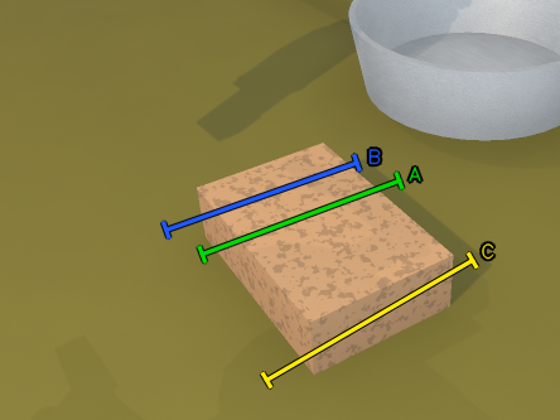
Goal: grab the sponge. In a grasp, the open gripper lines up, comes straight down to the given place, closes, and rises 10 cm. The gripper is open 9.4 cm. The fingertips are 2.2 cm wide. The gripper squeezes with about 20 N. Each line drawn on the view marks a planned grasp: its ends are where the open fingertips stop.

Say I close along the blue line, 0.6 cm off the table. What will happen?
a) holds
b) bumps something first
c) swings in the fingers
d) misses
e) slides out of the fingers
a
